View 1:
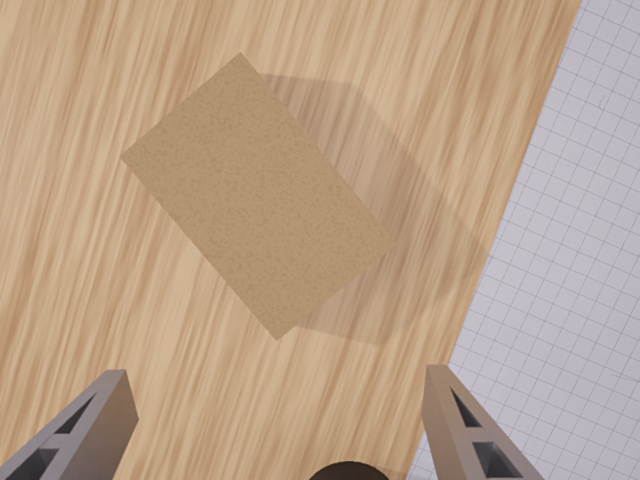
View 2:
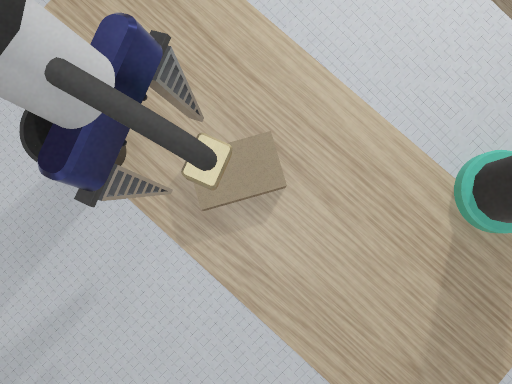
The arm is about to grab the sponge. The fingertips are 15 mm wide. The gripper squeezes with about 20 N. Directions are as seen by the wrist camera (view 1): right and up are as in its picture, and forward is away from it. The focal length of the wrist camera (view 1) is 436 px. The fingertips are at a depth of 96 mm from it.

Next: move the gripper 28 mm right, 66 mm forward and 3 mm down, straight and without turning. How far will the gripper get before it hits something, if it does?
All the way

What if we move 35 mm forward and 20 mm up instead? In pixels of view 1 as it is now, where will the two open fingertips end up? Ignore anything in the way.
[182, 285] and [396, 282]
